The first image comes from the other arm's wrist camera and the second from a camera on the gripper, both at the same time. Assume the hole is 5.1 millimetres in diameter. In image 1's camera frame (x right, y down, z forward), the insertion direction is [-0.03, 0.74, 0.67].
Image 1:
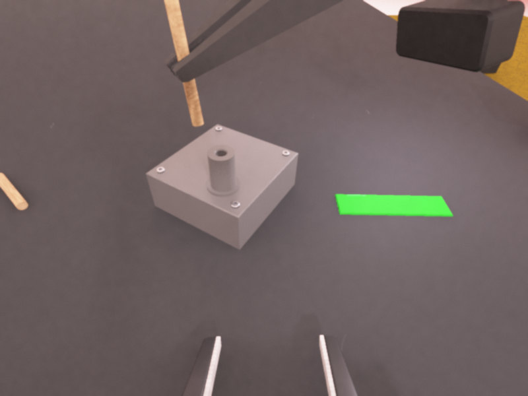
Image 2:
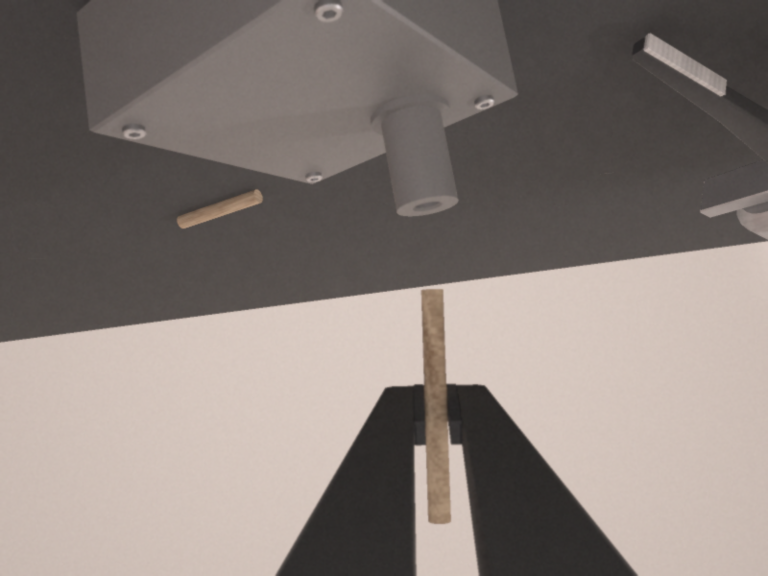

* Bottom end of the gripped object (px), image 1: (198, 124)
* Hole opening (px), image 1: (221, 152)
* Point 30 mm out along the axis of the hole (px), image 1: (216, 90)
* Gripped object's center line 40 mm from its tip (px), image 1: (175, 17)
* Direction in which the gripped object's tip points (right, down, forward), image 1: [0.08, 0.81, 0.58]
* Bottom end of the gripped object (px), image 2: (432, 289)
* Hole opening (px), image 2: (427, 206)
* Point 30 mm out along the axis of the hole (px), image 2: (455, 351)
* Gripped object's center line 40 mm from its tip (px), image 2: (438, 481)
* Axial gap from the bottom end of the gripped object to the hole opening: 15.9 mm
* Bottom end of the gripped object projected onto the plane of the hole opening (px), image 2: (418, 218)
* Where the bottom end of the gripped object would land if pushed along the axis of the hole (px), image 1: (202, 154)
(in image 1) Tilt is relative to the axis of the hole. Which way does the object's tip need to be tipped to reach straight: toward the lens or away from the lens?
Away from the lens, by 8°.
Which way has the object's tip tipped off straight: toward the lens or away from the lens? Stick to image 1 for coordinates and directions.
Toward the lens, by 8°.
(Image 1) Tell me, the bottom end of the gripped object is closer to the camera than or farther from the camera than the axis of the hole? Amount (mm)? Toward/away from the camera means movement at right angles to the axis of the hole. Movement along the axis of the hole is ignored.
Closer, 0.6 mm
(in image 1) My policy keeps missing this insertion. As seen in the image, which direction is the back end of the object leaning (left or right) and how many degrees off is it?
Left, 5 degrees
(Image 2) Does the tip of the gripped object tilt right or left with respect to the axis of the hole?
Right
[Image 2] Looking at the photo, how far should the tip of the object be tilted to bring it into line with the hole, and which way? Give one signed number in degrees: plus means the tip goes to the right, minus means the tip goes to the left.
-9°
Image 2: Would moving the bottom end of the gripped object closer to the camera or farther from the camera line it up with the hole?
Closer
